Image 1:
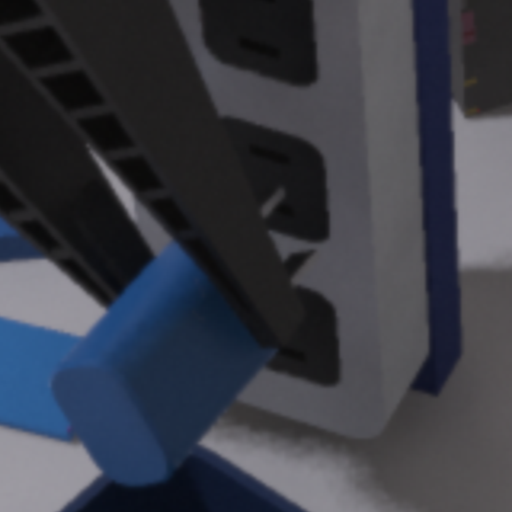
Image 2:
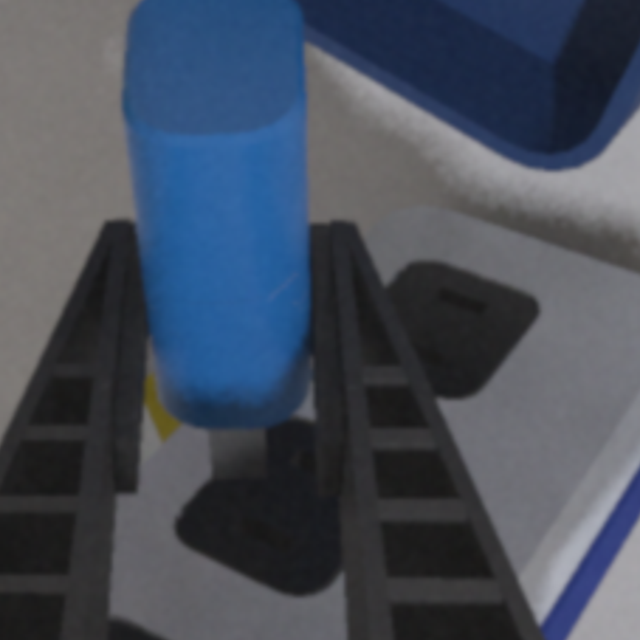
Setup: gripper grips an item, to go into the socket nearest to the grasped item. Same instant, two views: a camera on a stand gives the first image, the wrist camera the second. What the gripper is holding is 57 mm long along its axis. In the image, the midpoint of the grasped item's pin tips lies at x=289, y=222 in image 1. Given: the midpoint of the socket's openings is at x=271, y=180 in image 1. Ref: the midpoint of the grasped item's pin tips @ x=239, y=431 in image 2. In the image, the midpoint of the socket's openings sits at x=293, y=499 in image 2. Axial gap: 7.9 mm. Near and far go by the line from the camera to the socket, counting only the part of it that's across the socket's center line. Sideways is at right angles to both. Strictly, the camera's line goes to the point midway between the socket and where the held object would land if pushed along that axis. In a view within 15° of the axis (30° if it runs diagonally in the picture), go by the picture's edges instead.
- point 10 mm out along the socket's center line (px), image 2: x=293, y=438
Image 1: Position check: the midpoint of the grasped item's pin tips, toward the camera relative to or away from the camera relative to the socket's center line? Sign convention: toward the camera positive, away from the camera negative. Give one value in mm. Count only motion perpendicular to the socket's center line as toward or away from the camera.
3
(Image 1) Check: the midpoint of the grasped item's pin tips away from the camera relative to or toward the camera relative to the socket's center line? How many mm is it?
toward, 3 mm
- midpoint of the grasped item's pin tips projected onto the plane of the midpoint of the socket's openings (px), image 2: x=240, y=478
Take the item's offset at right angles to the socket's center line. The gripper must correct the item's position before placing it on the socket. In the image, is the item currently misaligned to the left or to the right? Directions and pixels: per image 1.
To the right
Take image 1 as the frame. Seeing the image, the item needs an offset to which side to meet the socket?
The left
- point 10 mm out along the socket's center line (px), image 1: x=244, y=220
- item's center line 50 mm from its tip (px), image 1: x=131, y=400
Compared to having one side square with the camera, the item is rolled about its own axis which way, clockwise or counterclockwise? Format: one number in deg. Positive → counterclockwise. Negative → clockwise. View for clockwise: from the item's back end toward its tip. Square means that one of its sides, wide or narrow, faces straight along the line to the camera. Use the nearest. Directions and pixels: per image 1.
-27
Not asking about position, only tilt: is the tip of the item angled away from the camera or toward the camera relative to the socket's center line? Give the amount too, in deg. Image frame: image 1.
away, 6°
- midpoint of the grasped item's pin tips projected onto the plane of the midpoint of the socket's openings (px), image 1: x=309, y=190
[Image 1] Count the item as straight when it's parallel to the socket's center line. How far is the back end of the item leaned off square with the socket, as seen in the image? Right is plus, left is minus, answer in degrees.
-6°
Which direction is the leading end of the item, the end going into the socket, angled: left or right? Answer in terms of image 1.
right
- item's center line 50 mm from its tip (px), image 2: x=217, y=107
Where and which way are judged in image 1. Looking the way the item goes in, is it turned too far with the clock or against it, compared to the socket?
Against it
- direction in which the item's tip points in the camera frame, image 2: [0.05, 0.70, 0.71]
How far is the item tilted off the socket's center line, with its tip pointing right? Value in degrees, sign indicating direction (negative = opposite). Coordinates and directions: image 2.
2
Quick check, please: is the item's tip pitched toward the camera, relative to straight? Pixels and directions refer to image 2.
No
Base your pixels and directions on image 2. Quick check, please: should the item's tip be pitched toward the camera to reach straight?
Yes
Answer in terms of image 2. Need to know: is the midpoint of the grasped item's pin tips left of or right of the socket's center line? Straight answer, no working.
left
